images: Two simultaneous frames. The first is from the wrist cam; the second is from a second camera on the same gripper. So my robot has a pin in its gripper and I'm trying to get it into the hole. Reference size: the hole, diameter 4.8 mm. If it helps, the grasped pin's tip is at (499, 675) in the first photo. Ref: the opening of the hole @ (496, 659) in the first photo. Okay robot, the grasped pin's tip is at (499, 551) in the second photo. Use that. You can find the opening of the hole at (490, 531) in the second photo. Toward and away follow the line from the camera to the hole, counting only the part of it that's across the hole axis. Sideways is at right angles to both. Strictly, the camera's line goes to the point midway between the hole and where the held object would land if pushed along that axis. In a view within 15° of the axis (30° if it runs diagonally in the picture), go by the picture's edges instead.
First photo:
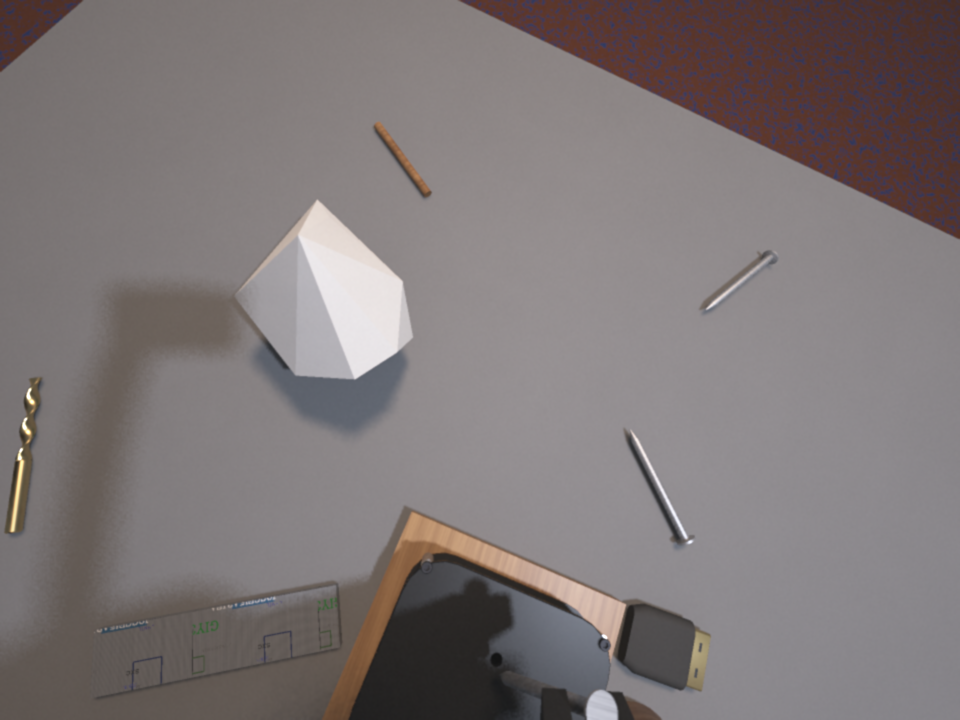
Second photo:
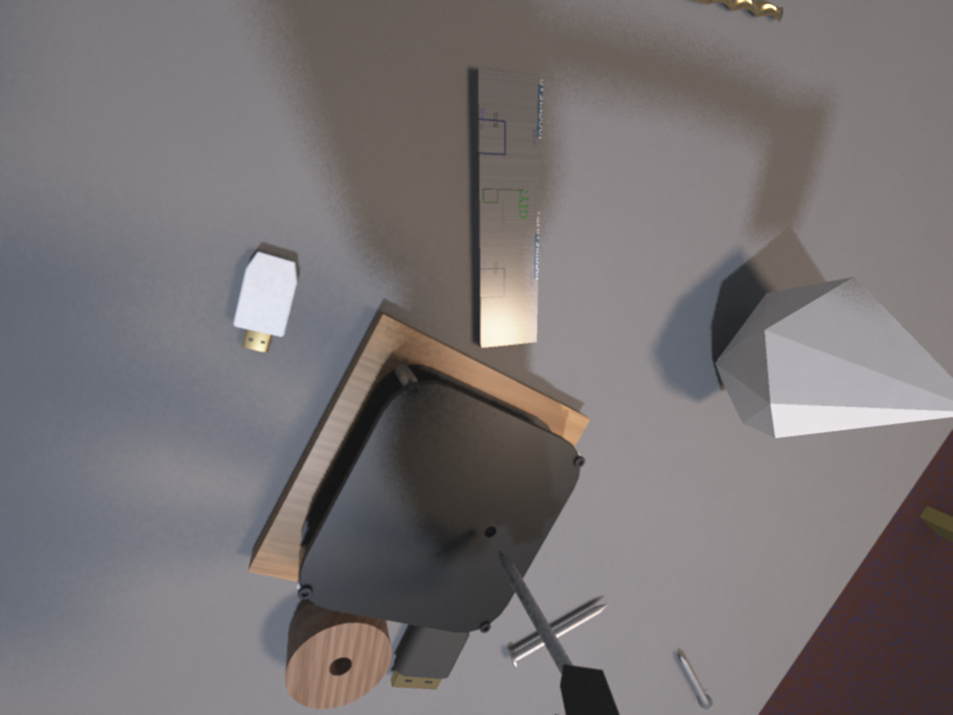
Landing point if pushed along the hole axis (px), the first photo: (495, 663)
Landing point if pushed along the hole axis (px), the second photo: (487, 531)
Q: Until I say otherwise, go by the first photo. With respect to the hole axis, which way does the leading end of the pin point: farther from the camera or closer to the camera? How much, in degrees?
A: Farther, 5 degrees
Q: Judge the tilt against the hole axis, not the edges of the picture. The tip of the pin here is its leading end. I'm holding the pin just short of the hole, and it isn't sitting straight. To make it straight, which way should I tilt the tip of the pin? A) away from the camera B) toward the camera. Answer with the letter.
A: B
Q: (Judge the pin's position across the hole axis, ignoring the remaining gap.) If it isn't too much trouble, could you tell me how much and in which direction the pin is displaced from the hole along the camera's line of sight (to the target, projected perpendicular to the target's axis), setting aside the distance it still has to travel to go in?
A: 1 mm away from the camera
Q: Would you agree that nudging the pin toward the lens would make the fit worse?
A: No
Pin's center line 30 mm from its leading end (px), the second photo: (548, 637)
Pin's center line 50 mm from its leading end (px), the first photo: (581, 705)
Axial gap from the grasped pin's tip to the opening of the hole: 11 mm
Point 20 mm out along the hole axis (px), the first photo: (504, 682)
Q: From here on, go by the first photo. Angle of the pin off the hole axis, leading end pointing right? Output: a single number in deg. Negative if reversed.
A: -21
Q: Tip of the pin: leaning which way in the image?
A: Left
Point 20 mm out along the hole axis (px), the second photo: (512, 569)
